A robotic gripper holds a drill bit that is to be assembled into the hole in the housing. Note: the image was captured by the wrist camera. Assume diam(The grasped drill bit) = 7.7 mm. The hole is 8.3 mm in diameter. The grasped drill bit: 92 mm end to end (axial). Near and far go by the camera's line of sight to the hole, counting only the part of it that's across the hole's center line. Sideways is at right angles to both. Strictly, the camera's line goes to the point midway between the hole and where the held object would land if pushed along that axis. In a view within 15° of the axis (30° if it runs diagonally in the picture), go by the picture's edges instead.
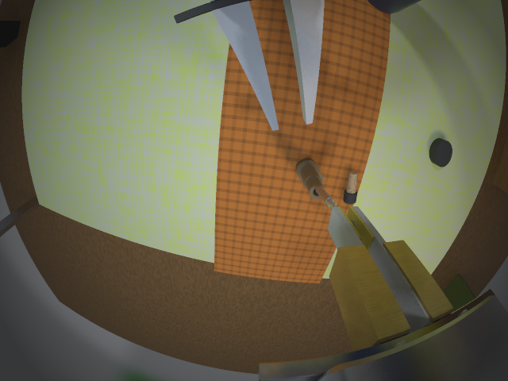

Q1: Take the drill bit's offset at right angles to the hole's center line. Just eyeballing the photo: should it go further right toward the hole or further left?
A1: It should go further left.
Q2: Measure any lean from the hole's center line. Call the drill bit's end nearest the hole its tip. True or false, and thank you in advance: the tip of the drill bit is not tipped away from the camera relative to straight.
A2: False
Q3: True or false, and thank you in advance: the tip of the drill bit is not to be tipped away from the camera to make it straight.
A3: True
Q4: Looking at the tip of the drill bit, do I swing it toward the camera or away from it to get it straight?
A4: Toward
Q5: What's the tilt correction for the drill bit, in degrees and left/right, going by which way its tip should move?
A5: 5.3° right
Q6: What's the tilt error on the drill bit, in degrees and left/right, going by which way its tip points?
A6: 5.3° left
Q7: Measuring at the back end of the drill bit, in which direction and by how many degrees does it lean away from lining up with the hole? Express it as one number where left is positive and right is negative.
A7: -5.3°
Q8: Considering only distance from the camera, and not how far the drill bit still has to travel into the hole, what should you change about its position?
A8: Move it farther from the camera
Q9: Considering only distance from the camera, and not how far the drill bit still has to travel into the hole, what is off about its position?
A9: It is too close to the camera
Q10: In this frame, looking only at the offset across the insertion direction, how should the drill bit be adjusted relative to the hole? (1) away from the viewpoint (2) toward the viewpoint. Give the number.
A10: 1
